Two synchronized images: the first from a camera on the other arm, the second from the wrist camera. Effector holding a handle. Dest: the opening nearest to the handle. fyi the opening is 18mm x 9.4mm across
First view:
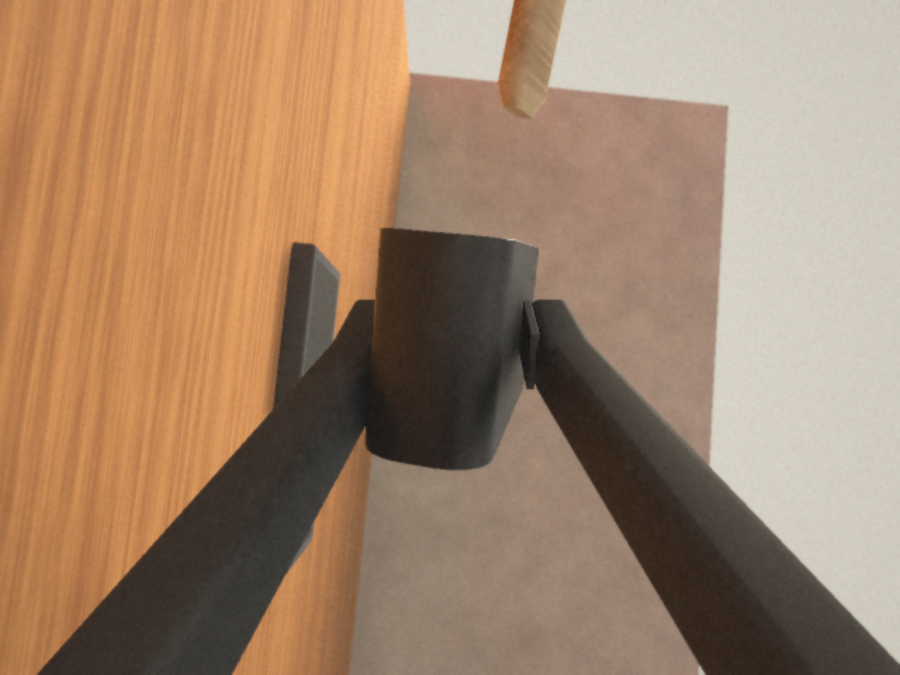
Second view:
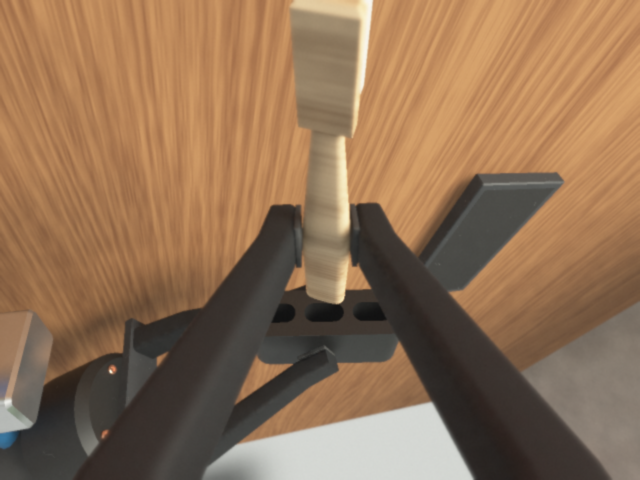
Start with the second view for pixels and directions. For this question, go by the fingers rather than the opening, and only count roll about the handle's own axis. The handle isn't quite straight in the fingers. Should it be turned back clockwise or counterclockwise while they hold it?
It should be turned back counterclockwise, 17 degrees.
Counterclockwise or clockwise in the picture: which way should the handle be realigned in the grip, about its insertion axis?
counterclockwise
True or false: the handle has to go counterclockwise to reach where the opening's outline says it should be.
True.
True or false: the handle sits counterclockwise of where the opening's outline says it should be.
False.
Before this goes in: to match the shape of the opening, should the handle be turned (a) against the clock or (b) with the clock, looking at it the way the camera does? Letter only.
a
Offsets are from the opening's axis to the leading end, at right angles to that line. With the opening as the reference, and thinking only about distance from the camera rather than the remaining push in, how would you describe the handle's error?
Closer to the camera than the target
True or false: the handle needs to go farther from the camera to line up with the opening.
True
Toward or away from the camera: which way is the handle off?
Toward the camera
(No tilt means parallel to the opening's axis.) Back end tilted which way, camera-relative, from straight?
Toward the camera.
